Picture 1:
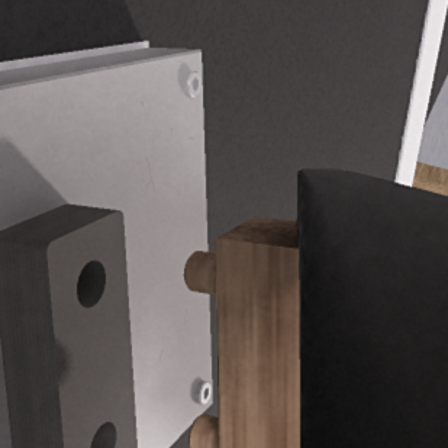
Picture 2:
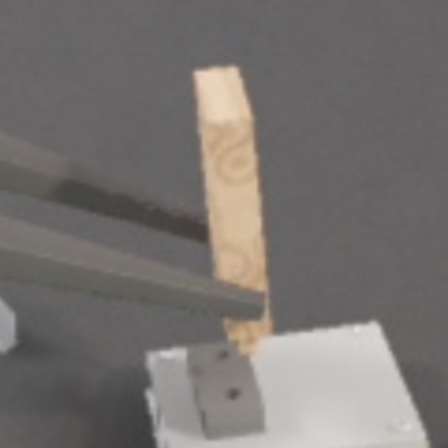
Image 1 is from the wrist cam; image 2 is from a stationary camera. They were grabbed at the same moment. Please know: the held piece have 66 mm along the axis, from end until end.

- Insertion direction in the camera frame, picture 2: [0.07, 0.86, 0.51]
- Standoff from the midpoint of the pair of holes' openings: 11.1 mm
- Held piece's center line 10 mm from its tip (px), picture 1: (260, 366)
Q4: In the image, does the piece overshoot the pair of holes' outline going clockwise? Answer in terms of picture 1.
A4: Yes.
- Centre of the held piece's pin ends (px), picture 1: (193, 353)
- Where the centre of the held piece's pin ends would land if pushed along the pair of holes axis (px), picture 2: (248, 369)
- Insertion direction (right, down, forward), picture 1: [-0.92, -0.10, 0.39]
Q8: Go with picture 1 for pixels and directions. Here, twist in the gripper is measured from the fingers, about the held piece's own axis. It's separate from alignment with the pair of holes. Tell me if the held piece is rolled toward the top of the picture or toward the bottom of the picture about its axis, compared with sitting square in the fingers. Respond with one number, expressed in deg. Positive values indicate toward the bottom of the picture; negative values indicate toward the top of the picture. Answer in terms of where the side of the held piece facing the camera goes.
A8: 0.0
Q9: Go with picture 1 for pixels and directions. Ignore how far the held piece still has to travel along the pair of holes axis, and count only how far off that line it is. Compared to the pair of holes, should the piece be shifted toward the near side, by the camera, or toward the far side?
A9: Toward the near side, 5.3 mm.
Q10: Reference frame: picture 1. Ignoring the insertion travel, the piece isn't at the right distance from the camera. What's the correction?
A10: Bring it closer to the camera.
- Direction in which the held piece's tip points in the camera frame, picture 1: [-0.92, -0.09, 0.39]
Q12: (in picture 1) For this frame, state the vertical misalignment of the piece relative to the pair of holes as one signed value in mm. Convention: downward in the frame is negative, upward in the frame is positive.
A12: +4.4 mm
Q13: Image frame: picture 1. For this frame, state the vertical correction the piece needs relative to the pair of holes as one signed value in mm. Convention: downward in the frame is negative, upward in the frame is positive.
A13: -4.4 mm
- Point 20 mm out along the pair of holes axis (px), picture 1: (229, 396)
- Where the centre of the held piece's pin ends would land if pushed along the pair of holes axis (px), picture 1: (125, 339)
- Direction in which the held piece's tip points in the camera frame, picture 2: [0.07, 0.86, 0.51]
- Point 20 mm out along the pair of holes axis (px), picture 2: (217, 306)
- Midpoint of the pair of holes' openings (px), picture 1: (97, 366)
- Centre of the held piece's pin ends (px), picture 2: (245, 331)
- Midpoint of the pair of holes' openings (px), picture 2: (224, 374)
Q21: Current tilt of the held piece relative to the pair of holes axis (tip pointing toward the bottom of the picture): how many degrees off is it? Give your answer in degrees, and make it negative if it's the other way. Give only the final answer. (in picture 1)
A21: 0.2
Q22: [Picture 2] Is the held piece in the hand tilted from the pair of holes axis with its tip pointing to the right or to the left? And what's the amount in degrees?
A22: 0.0°
